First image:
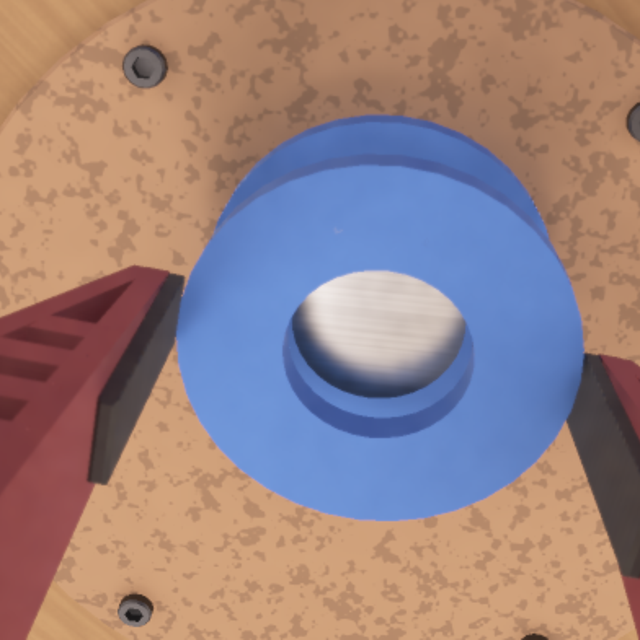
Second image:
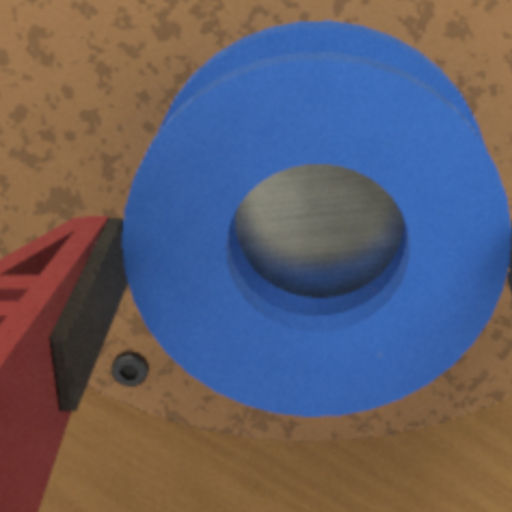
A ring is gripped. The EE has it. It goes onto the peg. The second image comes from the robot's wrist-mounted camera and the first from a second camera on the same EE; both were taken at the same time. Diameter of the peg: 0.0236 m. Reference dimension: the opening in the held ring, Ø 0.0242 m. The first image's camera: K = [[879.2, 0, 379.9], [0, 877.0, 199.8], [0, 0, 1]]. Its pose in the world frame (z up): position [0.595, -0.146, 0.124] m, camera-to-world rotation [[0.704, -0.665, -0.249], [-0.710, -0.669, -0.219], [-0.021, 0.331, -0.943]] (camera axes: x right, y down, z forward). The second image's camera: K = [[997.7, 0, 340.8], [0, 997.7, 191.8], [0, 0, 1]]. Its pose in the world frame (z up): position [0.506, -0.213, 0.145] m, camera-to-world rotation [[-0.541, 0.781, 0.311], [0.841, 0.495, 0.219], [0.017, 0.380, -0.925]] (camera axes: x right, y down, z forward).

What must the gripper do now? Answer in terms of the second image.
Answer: It's lined up and straight, so slide it straight on.
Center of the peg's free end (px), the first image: [378, 323]
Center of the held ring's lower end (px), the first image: [379, 339]
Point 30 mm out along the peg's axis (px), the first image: [372, 457]
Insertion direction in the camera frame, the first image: [0.02, -0.33, 0.94]
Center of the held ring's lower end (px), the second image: [317, 236]
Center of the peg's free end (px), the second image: [319, 223]
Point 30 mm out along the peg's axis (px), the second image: [318, 332]
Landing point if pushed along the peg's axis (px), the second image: [317, 223]
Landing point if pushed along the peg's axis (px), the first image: [380, 323]
